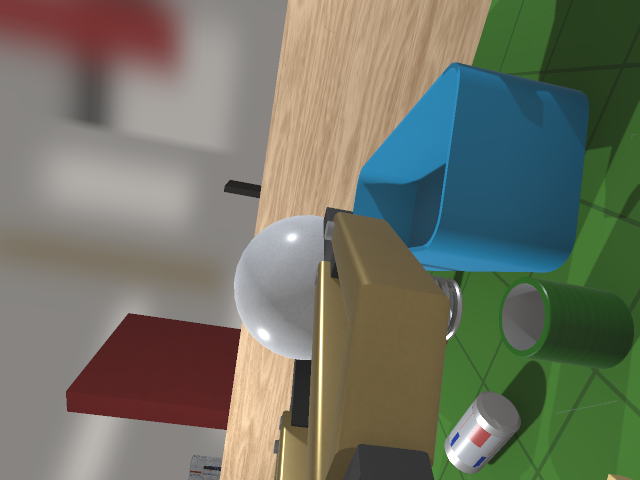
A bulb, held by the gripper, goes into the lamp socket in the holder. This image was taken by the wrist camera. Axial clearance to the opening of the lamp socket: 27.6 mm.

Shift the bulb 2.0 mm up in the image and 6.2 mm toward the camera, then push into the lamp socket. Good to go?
Yes. It's already straight, so go ahead.

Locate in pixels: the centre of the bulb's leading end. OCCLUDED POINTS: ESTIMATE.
[448, 309]

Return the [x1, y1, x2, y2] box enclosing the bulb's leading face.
[435, 281, 463, 339]

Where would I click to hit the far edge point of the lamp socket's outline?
[502, 313]

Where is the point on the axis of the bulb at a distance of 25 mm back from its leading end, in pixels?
[389, 299]

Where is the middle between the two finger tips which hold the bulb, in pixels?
[321, 281]

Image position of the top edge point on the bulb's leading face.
[452, 281]

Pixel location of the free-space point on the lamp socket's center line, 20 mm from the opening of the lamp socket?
[474, 308]

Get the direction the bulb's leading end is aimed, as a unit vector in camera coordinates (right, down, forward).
[0.98, 0.18, 0.11]

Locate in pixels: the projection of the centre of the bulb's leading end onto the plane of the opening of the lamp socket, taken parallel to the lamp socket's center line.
[511, 319]

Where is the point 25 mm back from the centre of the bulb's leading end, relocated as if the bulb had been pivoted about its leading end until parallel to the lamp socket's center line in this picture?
[389, 300]

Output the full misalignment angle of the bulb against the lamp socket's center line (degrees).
1°
